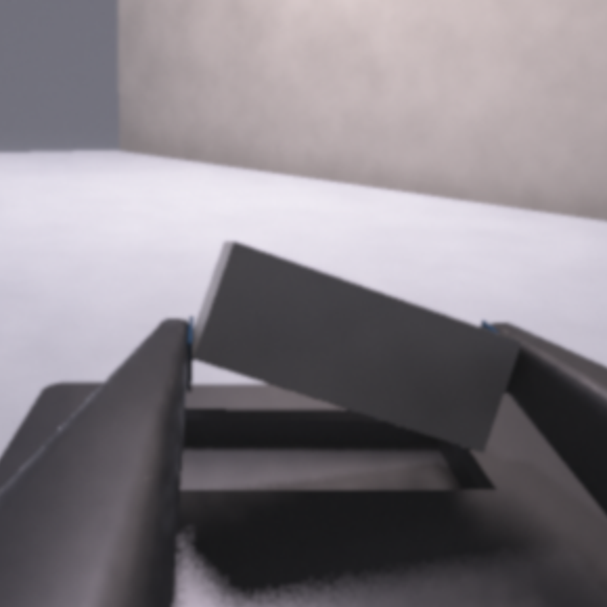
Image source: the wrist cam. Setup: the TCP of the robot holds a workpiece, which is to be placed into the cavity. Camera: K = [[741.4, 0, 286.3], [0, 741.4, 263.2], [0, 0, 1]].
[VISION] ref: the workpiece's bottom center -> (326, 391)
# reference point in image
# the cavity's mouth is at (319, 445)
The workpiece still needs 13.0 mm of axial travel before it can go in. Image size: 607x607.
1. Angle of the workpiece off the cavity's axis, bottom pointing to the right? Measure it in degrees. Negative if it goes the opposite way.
-16

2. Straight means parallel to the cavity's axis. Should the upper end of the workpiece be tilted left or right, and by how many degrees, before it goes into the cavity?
Left, 16 degrees

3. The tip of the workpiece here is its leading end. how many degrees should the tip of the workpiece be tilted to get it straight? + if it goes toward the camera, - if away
-15°

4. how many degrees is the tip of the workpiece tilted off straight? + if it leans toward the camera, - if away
+15°

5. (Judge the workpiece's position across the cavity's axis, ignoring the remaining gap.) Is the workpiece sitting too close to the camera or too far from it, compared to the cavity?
Too close

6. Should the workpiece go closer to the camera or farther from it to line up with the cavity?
Farther
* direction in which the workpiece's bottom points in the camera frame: [-0.33, 0.94, -0.02]
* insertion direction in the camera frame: [-0.05, 0.97, 0.22]
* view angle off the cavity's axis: 64°
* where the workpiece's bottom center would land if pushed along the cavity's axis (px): (323, 449)
